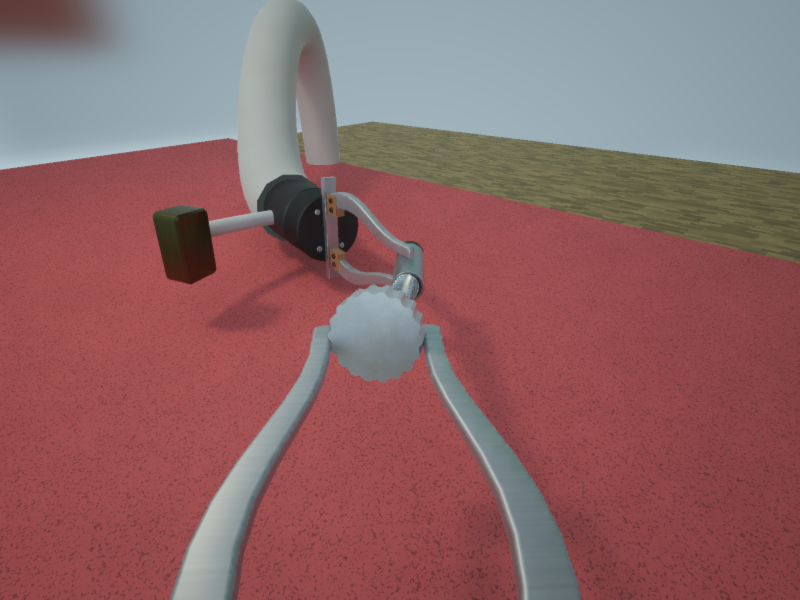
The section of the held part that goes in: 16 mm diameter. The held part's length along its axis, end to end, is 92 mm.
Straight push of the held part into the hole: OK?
No. Swing the held part's rear end 7° right and 11° away from the camera, pivoting on its tip. Shift the held part 0.8 mm right and 1.6 mm away from the camera. Then guide it straight in.

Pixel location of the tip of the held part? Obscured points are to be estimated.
[406, 286]

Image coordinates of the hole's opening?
[408, 287]

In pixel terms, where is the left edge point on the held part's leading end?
[395, 285]

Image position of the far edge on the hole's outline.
[407, 299]

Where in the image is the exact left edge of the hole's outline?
[394, 286]

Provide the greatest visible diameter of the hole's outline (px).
27 px

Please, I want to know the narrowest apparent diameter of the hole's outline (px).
25 px

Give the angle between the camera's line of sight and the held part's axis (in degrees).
15°

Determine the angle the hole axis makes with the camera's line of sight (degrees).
24°

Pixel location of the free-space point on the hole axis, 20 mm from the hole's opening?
[407, 301]

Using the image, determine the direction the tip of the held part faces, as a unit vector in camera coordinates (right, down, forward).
[0.16, -0.26, 0.95]

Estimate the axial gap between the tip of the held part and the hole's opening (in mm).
2.3 mm

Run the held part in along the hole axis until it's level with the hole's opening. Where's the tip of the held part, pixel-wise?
[406, 284]

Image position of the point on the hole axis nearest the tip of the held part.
[407, 288]
